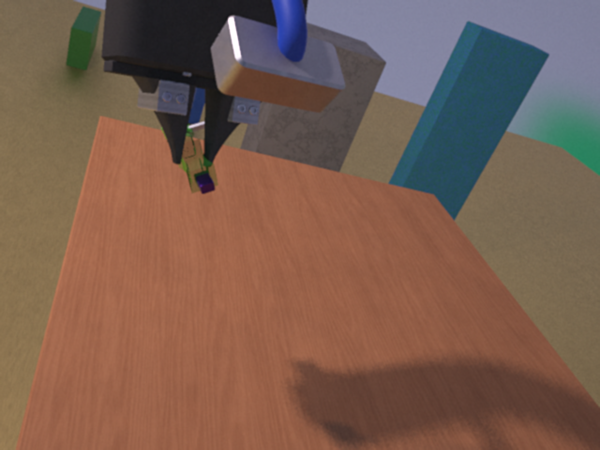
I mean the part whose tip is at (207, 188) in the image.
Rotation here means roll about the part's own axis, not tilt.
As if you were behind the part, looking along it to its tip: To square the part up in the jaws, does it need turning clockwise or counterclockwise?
counterclockwise

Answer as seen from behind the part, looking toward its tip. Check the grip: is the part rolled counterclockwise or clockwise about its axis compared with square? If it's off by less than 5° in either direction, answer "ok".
clockwise
